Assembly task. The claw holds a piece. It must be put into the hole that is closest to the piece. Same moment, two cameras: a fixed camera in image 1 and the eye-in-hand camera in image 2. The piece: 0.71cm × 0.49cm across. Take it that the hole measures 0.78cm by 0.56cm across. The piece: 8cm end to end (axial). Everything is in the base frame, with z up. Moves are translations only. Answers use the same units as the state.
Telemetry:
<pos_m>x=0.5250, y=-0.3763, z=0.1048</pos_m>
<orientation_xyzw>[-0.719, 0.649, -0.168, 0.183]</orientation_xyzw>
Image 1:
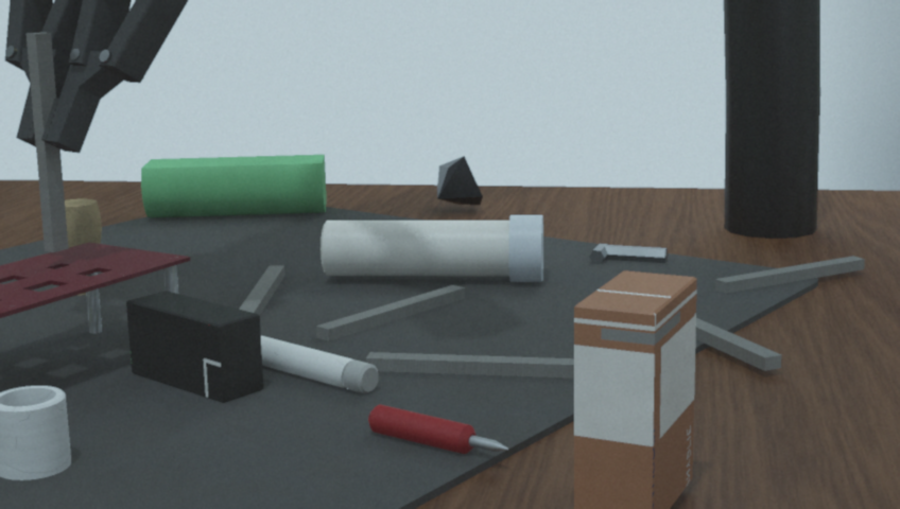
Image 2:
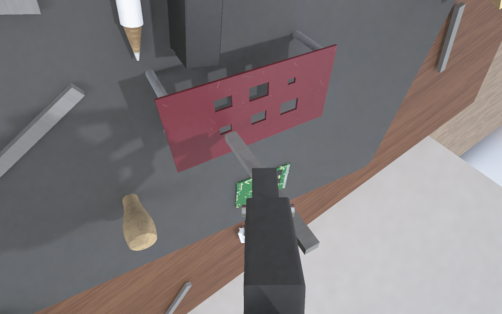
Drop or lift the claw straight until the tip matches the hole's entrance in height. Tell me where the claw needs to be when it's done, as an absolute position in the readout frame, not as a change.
x=0.5250, y=-0.3763, z=0.0986

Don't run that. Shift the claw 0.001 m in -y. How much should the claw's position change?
x=0.0000, y=-0.0010, z=0.0000
